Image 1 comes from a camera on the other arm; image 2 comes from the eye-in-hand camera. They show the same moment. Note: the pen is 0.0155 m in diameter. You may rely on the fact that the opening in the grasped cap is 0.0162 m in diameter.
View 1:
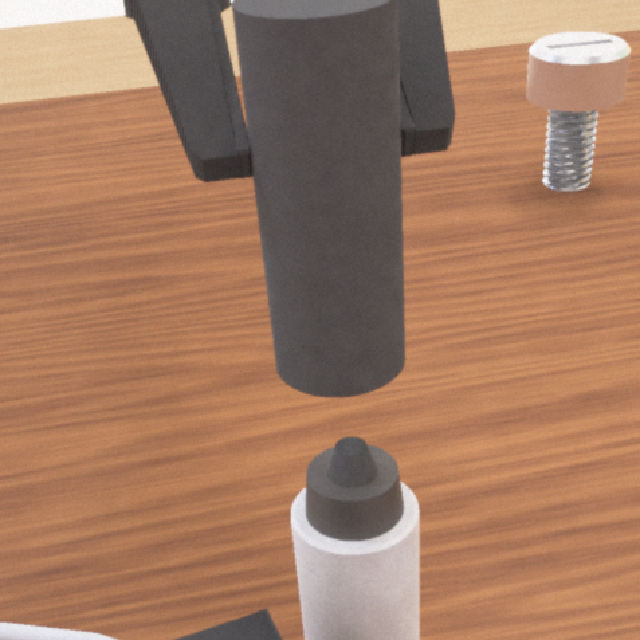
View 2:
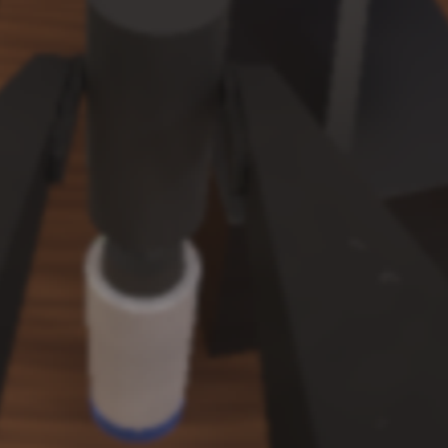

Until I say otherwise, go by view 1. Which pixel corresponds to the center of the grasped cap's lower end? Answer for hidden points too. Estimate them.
(340, 362)
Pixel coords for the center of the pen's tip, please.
(351, 445)
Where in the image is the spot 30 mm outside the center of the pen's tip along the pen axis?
(340, 258)
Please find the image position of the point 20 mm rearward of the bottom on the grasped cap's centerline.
(331, 231)
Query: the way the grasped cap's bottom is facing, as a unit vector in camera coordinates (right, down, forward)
[0.06, 0.77, 0.64]
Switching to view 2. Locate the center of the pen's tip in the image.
(144, 227)
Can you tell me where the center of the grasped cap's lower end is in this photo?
(145, 206)
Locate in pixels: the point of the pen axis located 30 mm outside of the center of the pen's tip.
(149, 115)
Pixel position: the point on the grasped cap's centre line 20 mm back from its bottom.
(150, 127)
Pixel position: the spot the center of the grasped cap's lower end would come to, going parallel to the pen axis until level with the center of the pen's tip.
(143, 246)
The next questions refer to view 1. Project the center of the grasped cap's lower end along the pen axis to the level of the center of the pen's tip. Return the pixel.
(344, 429)
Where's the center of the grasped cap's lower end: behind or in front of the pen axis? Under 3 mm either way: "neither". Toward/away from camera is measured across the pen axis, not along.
behind
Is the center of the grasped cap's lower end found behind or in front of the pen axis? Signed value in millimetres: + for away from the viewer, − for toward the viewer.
4.1
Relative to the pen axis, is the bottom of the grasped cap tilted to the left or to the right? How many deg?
1 deg right
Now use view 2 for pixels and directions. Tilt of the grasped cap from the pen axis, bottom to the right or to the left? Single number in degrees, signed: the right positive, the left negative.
-1
